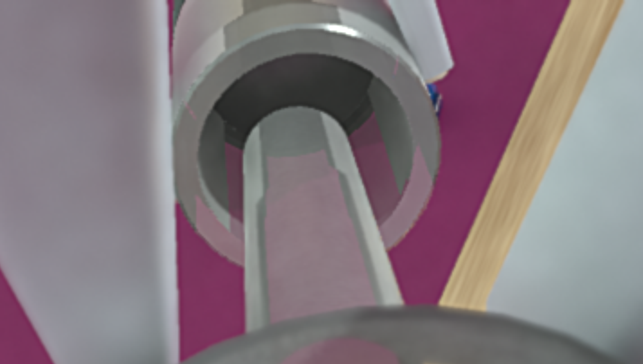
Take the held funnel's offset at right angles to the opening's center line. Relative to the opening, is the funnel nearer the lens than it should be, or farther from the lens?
Nearer
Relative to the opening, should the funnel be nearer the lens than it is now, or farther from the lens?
Farther
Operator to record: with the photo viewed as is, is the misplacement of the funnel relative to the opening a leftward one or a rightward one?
Leftward
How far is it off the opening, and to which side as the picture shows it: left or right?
0.8 mm to the left
